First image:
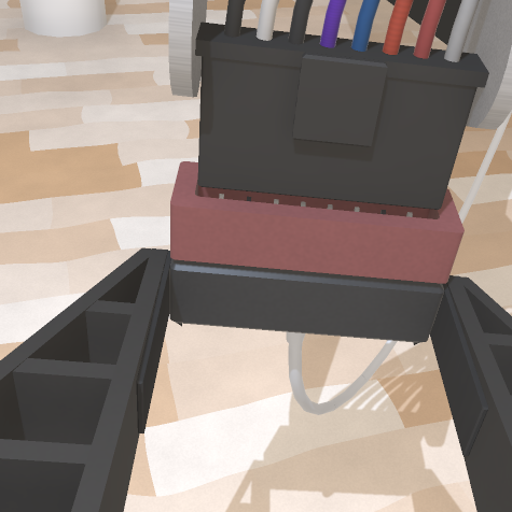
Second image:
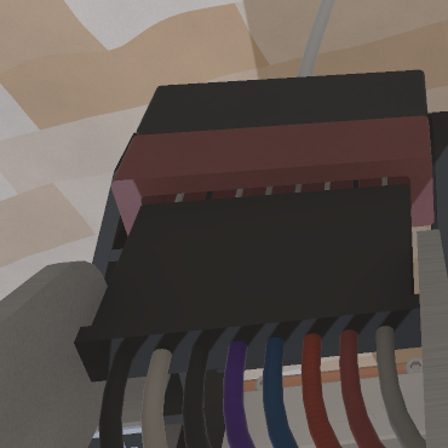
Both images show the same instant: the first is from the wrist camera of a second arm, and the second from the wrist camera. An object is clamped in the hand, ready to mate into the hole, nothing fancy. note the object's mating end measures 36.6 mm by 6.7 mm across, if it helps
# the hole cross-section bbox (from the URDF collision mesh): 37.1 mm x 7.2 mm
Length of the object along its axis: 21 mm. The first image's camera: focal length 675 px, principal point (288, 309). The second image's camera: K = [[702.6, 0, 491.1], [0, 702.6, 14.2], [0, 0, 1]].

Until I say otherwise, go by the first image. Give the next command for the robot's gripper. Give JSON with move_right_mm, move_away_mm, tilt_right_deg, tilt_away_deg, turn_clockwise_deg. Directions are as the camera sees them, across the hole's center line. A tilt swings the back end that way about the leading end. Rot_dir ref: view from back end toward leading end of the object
{"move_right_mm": -0.1, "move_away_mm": -0.2, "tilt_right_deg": 0, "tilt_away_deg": 0, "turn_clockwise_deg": 0}
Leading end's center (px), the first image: (320, 188)
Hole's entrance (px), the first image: (318, 195)
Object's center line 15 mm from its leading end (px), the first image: (335, 92)
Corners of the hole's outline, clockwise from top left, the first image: (198, 172), (432, 195), (440, 219), (194, 196)
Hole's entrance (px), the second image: (281, 204)
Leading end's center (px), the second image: (280, 209)
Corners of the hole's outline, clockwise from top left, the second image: (139, 196), (410, 175), (412, 211), (151, 233)
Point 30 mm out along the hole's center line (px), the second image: (245, 409)
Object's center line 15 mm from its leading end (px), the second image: (264, 299)
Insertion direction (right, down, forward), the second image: [-0.13, -0.50, 0.86]
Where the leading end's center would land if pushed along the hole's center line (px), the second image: (281, 203)
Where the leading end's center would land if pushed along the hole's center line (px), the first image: (319, 195)
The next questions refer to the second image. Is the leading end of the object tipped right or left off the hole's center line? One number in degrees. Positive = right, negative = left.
+0.1
